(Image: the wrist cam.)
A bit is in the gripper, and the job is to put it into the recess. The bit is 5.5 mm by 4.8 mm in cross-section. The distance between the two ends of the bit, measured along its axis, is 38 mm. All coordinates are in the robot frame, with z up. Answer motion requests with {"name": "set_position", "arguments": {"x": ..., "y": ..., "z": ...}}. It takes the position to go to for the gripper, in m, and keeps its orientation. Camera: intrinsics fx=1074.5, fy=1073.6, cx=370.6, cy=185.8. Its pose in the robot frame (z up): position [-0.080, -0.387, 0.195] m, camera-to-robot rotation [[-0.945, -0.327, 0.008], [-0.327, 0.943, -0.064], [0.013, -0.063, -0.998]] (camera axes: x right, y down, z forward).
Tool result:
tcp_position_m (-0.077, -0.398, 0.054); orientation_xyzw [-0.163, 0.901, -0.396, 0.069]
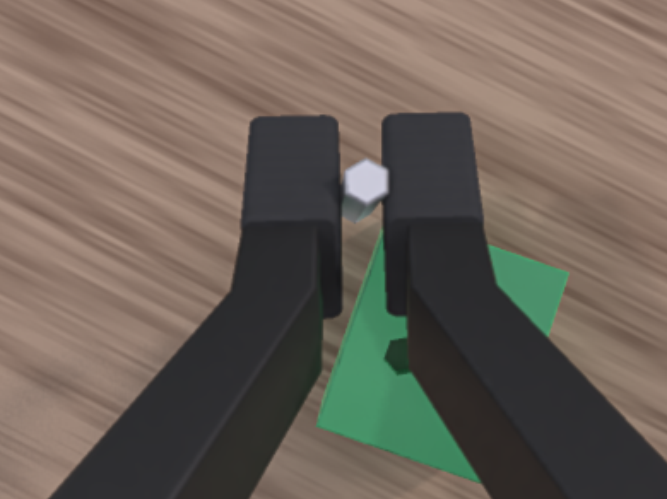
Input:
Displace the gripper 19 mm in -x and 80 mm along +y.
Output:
{"name": "set_position", "arguments": {"x": -0.096, "y": -0.318, "z": 0.054}}

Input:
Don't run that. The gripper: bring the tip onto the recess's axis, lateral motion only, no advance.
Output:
{"name": "set_position", "arguments": {"x": -0.091, "y": -0.379, "z": 0.054}}
